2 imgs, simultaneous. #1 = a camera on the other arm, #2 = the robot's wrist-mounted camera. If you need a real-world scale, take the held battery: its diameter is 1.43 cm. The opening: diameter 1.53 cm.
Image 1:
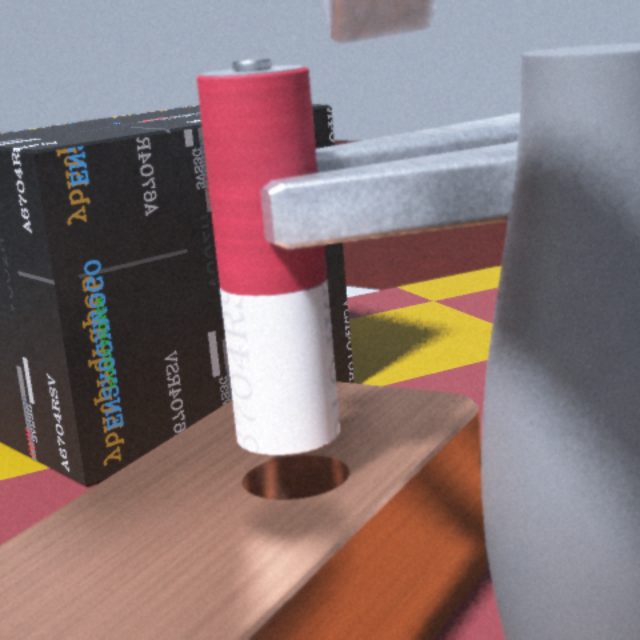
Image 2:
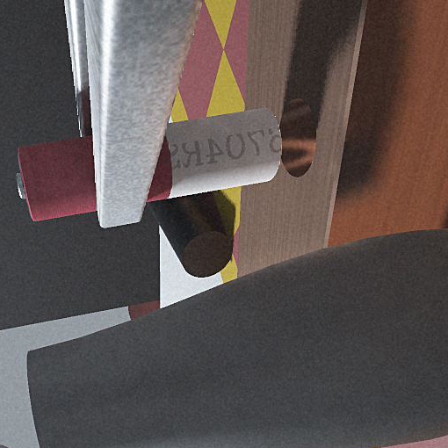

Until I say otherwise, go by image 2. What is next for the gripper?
It's lined up and straight, so push it straight in.
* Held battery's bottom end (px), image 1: (289, 436)
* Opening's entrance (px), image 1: (296, 476)
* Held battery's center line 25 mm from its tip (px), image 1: (271, 261)
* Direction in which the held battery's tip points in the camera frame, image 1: [0.07, 0.96, 0.28]
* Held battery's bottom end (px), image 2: (266, 145)
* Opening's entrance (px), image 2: (295, 139)
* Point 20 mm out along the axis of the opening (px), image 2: (202, 154)
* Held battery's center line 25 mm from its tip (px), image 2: (148, 164)
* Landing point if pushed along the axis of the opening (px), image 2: (295, 140)
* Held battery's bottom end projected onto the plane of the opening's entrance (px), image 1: (293, 477)
